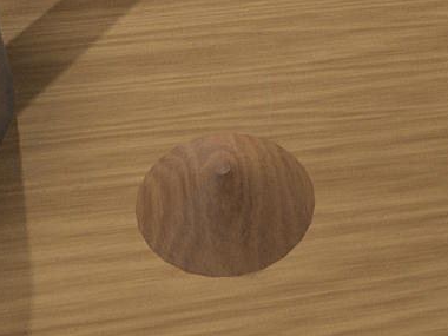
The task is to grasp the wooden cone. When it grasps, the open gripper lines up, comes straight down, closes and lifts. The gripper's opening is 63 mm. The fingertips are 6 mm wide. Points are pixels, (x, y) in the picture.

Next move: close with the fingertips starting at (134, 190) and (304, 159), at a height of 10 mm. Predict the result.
It slips out of the fingers as they lift.
